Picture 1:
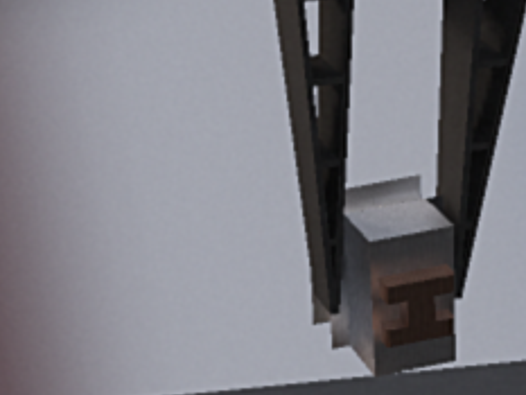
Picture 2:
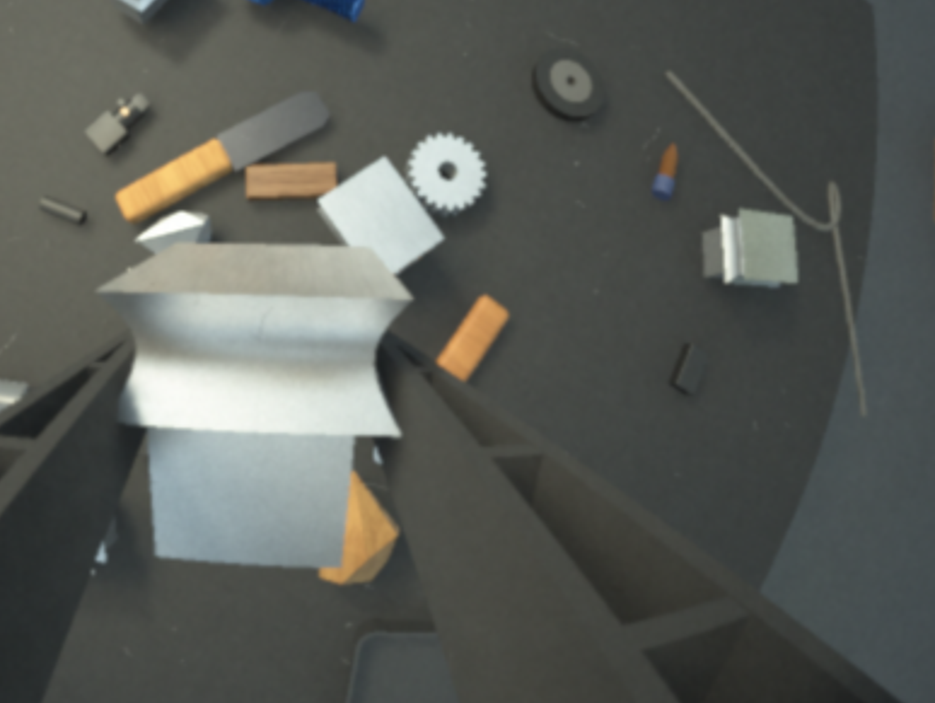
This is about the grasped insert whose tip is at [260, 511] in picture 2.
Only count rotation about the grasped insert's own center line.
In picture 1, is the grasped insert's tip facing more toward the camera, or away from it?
Toward
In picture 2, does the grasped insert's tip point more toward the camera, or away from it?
Away
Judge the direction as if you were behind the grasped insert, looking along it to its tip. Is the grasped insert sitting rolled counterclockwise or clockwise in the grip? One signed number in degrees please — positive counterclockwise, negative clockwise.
-4
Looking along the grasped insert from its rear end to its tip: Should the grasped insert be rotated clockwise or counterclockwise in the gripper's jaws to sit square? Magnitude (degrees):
Counterclockwise, 4 deg
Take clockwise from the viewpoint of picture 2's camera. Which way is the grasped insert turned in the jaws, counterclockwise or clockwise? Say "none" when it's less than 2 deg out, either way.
Clockwise
